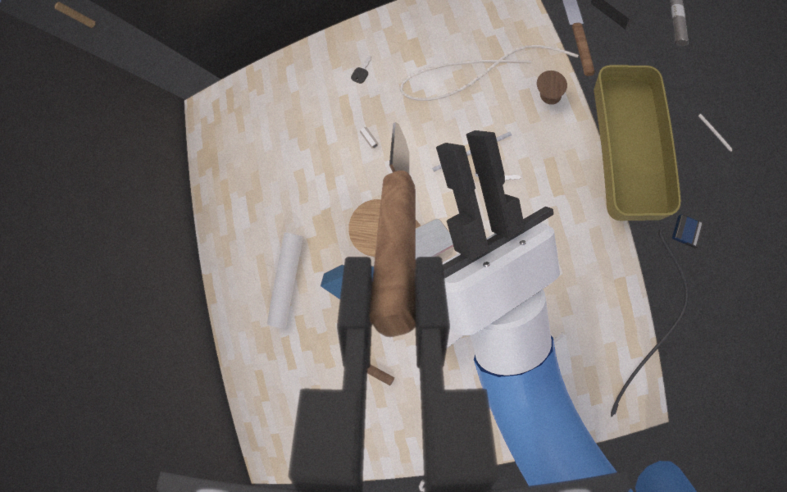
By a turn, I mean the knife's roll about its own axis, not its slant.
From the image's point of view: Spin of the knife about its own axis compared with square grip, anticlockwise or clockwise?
anticlockwise
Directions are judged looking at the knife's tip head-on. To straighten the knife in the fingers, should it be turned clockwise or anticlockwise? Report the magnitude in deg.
anticlockwise, 22 deg
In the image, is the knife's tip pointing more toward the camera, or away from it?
away
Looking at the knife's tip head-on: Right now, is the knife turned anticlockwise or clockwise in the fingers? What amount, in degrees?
clockwise, 22 deg
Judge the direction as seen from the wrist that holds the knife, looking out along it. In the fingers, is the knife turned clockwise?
no
